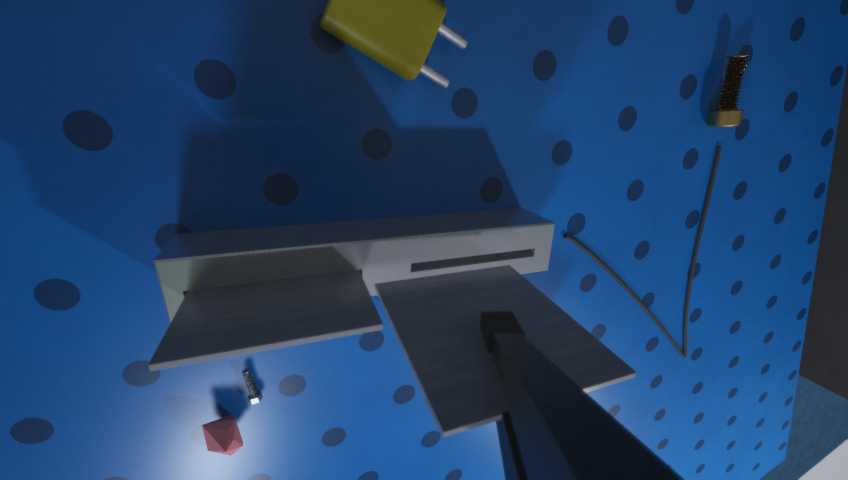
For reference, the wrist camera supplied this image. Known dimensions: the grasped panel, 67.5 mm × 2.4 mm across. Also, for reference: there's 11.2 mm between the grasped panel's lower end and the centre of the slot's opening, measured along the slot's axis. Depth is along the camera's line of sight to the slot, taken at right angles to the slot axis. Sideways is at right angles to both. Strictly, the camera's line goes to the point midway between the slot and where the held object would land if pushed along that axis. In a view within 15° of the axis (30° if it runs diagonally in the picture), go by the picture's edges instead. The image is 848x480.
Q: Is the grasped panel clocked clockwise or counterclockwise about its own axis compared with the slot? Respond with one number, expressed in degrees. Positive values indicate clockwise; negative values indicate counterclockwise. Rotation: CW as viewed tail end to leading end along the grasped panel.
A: 0.5

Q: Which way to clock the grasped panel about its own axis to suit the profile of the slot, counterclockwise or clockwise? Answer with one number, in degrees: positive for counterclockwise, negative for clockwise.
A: 0.5

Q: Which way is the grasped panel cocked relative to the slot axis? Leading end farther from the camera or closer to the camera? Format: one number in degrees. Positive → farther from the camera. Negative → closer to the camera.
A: -4.7

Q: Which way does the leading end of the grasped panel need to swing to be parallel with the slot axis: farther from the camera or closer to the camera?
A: farther

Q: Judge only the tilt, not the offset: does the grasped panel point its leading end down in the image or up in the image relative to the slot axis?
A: up

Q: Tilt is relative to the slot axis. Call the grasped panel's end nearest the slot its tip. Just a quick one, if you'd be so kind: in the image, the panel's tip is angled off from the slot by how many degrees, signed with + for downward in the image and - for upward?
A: -3.0°

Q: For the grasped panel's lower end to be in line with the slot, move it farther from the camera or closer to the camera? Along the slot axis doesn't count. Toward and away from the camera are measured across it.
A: farther

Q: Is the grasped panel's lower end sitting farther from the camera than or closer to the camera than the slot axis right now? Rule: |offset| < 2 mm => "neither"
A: closer
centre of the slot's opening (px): (476, 259)
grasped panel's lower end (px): (446, 275)
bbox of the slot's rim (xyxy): [410, 248, 535, 272]
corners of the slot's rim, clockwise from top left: (410, 263), (535, 248), (533, 256), (410, 272)
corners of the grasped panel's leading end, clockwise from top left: (375, 283), (508, 264), (507, 269), (375, 288)
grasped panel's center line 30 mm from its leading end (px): (477, 313)
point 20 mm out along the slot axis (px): (497, 276)
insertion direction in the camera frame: [-0.34, -0.32, 0.88]
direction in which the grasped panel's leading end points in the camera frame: [-0.36, -0.41, 0.84]
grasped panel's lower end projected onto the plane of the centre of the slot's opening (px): (437, 266)
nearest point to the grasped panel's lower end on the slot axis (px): (487, 268)
